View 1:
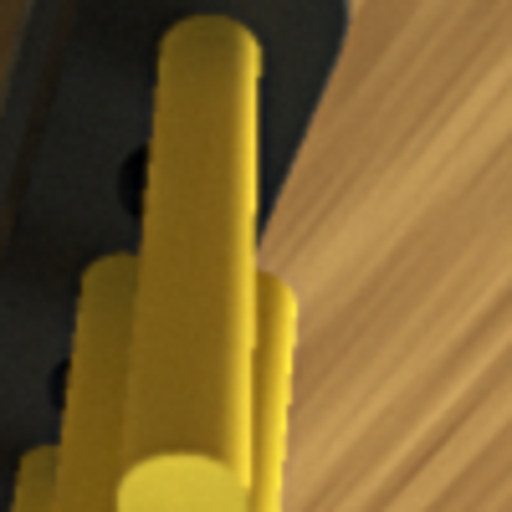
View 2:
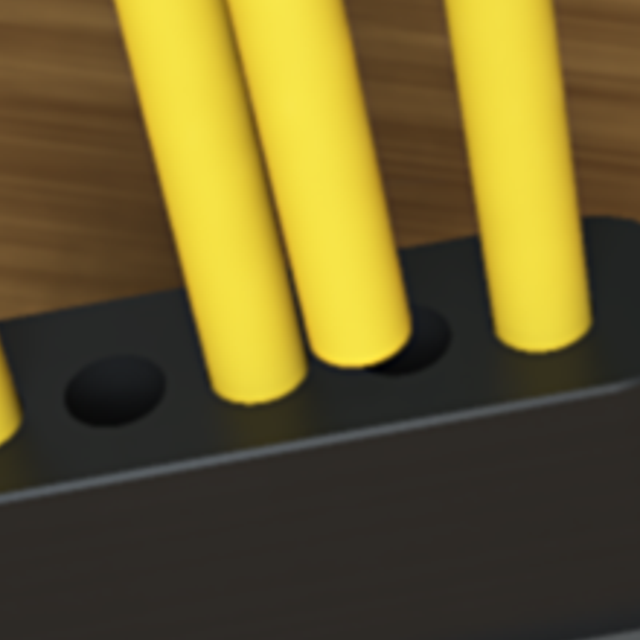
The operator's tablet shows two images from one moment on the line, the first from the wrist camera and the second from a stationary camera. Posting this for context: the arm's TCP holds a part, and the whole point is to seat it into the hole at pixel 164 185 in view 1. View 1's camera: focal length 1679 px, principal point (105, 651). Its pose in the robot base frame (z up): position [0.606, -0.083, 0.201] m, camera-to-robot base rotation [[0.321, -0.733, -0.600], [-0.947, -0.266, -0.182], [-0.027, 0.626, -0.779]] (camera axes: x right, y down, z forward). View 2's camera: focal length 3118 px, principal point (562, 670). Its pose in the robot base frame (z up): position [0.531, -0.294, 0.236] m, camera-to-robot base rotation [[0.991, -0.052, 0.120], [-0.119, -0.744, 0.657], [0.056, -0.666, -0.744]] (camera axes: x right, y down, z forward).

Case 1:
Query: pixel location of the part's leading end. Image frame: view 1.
(249, 308)
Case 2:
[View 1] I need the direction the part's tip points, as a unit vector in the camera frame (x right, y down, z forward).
[0.13, -0.73, 0.67]
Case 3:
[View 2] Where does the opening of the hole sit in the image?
(400, 339)
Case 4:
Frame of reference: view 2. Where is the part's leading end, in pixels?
(360, 331)
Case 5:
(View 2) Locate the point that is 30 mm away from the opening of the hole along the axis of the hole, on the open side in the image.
(345, 49)
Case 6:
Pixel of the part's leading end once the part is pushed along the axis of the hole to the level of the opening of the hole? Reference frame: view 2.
(378, 421)
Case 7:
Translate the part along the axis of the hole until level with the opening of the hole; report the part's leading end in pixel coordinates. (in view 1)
(250, 241)
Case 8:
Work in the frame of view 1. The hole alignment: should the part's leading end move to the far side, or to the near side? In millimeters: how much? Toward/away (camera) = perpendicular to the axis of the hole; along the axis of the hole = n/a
near side, 5 mm
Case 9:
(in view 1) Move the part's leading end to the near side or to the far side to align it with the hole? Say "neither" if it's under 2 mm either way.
near side
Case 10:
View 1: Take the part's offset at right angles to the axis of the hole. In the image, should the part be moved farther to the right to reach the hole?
No
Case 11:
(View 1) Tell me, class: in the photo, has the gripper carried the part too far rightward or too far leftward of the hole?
It has carried it too far rightward.
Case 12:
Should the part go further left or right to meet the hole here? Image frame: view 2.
right
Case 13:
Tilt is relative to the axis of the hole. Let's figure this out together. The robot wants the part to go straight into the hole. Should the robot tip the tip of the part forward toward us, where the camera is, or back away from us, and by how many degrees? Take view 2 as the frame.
Back away from us, 3 degrees.
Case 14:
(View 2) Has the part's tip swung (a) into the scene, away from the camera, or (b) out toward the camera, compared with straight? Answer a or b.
b
